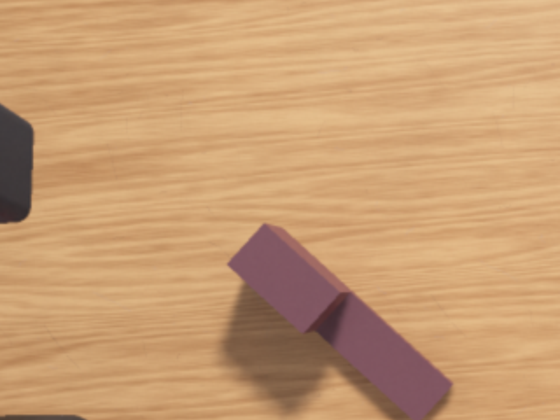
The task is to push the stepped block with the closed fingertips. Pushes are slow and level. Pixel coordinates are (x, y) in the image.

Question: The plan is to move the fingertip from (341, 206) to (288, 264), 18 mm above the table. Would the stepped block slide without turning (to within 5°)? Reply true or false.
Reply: false
